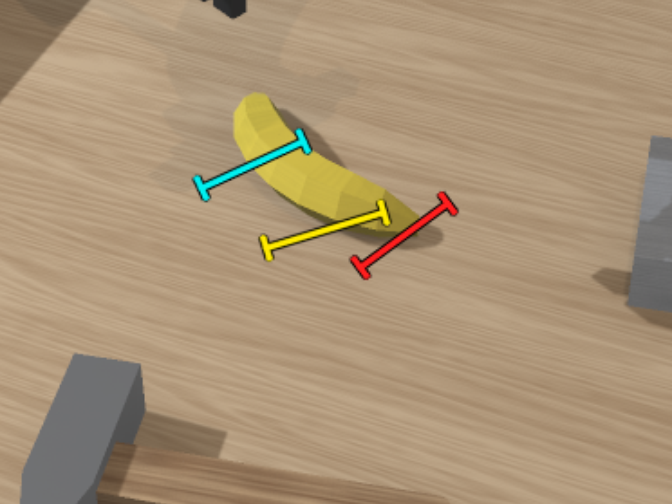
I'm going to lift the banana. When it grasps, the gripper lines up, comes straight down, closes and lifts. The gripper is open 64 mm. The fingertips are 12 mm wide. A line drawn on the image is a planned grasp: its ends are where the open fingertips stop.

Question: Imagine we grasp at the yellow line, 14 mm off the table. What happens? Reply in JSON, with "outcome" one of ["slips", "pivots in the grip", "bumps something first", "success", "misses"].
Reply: {"outcome": "bumps something first"}
